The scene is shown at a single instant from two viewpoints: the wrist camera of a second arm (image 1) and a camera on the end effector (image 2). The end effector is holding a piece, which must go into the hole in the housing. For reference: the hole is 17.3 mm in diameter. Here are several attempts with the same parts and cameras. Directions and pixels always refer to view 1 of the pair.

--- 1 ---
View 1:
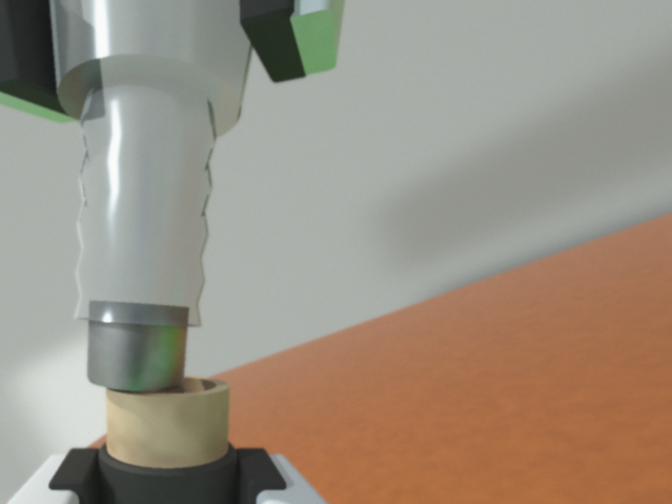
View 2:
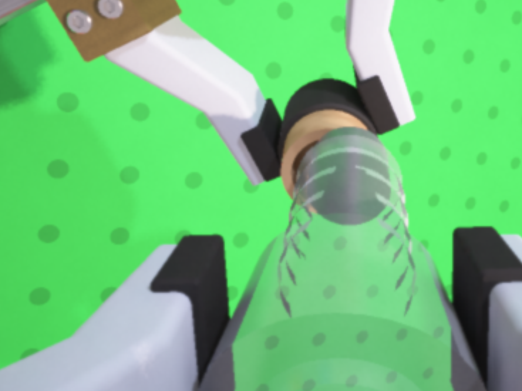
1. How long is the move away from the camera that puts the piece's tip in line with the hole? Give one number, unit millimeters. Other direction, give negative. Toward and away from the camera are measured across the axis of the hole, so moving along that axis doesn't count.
1.5
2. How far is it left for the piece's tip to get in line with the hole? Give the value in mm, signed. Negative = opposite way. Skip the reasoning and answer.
-5.6
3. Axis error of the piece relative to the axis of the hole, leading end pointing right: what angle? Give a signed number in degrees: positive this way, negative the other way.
-4

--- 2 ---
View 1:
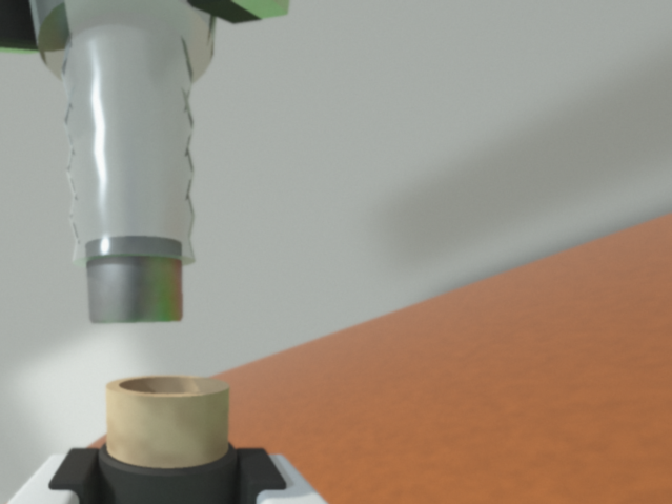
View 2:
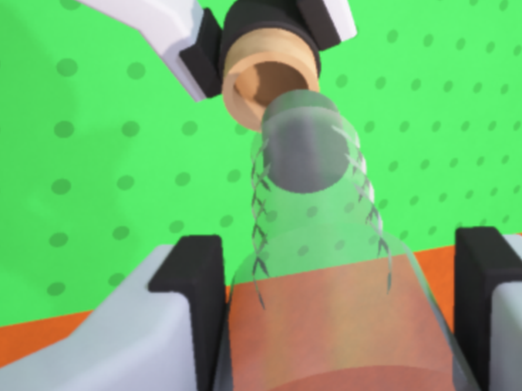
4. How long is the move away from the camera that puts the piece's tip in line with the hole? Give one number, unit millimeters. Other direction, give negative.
-2.6
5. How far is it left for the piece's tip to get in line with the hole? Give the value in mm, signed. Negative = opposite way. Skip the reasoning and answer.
-5.5
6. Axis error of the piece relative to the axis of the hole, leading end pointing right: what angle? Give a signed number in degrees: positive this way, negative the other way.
1

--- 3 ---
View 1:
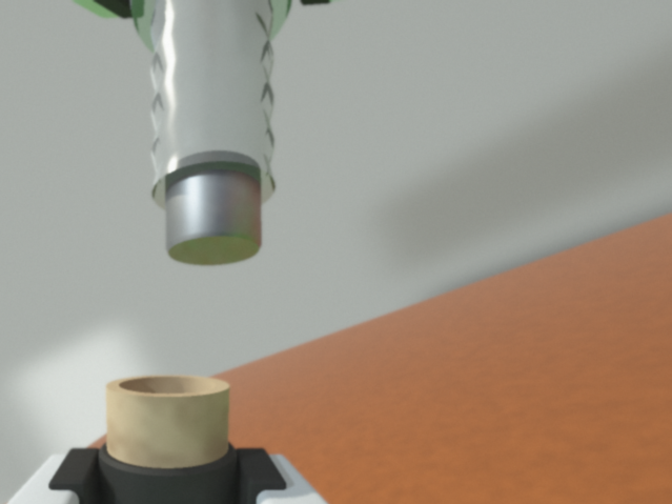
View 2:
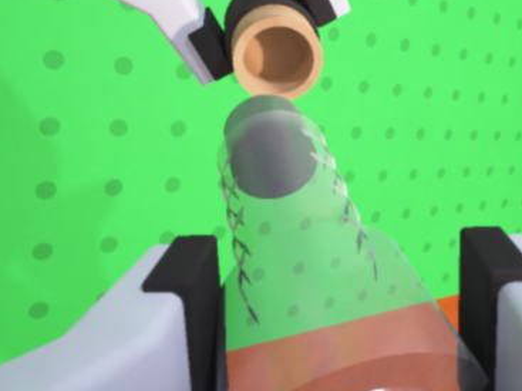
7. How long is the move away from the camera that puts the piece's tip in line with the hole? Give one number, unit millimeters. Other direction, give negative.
-3.3
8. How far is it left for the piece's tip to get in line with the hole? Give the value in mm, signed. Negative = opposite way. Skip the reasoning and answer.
7.9
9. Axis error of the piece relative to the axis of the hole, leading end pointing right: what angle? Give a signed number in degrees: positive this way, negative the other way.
1

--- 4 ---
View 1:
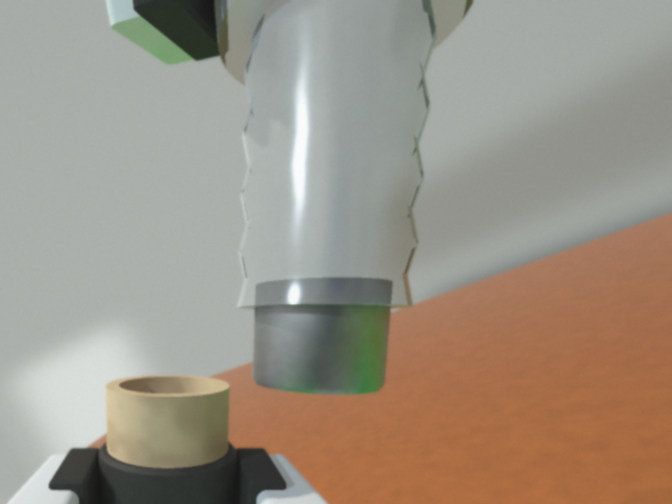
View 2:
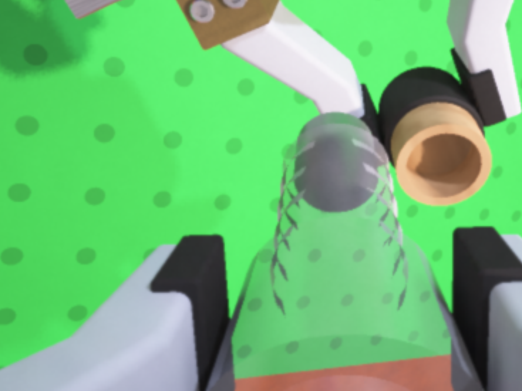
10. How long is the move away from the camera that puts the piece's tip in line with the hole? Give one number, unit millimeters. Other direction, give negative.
13.4
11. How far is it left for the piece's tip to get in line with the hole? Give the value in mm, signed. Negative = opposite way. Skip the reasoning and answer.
22.4
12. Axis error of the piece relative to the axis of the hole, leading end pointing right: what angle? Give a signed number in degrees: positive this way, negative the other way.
0

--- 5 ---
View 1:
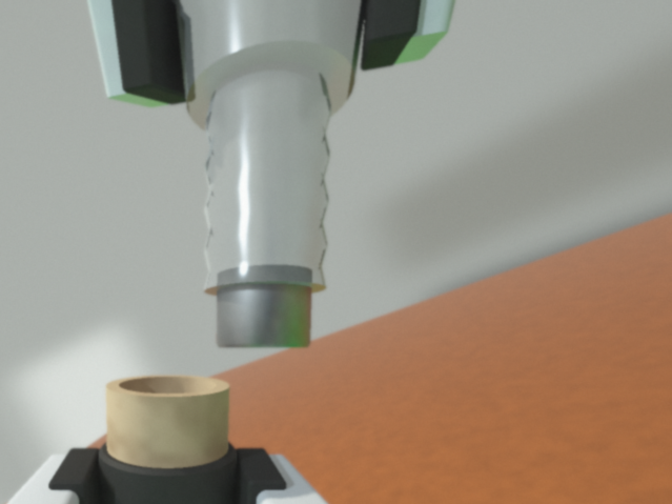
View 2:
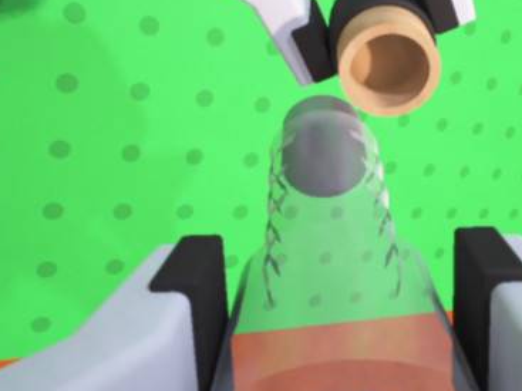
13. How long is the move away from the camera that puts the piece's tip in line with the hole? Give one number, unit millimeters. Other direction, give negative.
-5.2
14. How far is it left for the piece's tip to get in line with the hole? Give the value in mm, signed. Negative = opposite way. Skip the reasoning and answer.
16.8

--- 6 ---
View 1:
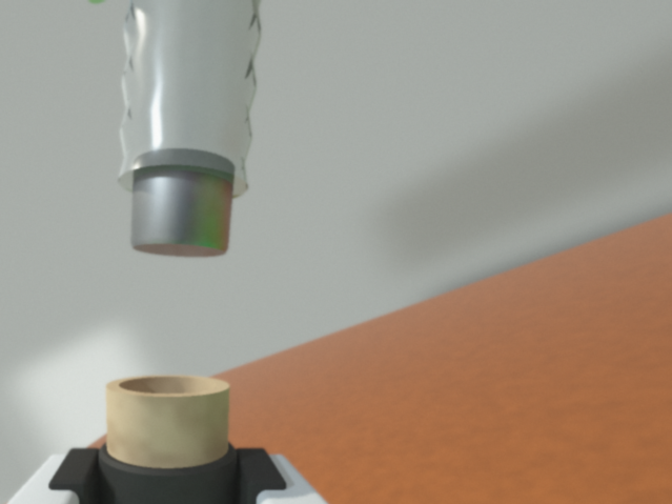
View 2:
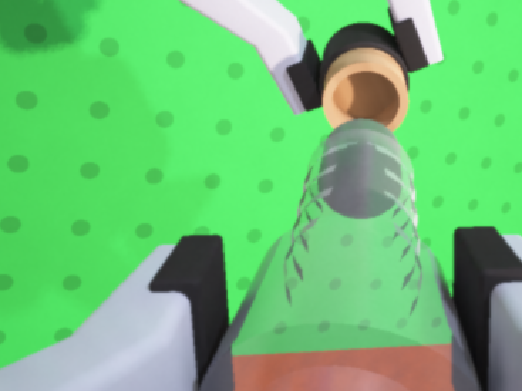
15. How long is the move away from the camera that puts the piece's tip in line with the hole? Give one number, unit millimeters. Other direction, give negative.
-0.9
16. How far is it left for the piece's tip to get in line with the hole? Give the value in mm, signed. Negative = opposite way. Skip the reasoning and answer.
1.9
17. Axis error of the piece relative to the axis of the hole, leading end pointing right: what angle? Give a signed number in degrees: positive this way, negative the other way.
-3
